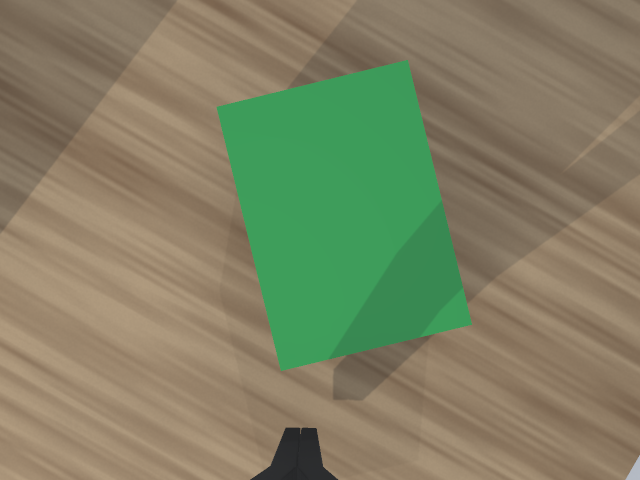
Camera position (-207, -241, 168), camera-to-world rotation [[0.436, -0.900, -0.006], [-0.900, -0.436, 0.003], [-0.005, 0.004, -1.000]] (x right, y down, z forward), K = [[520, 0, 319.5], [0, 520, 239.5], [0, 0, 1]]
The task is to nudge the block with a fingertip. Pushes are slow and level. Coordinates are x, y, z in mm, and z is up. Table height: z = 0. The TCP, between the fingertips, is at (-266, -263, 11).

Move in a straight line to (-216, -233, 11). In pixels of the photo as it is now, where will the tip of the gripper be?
(283, 252)

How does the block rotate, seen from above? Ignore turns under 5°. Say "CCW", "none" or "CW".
CW
